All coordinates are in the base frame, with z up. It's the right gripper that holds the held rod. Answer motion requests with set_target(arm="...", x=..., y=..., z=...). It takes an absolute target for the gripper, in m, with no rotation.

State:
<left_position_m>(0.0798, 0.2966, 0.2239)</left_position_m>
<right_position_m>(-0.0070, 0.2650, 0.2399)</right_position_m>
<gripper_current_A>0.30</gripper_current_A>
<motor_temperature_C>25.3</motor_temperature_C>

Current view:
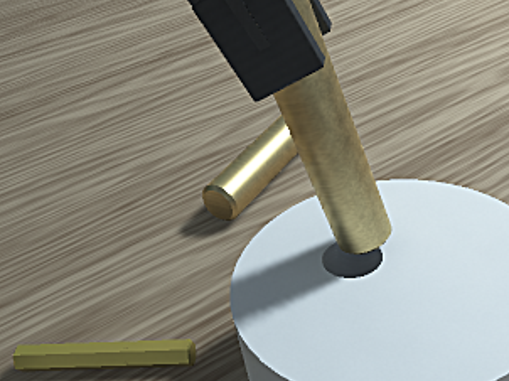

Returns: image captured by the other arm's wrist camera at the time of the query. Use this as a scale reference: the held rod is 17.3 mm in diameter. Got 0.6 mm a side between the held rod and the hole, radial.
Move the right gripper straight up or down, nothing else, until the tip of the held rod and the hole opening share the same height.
set_target(arm="right", x=-0.0070, y=0.2650, z=0.2379)

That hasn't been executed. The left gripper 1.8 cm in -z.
set_target(arm="left", x=0.0798, y=0.2966, z=0.2059)

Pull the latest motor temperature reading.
25.3 C
